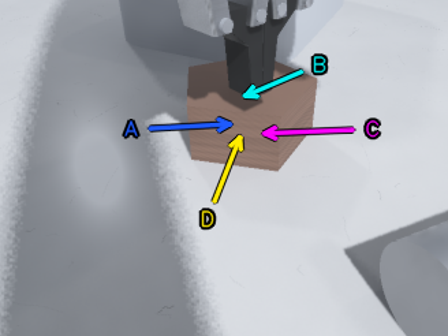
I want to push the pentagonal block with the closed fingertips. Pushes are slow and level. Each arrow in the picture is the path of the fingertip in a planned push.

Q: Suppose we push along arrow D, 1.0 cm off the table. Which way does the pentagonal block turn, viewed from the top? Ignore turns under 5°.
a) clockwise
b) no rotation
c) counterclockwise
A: b

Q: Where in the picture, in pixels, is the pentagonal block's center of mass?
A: [246, 108]

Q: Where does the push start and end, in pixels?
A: From [214, 201] to [239, 137]
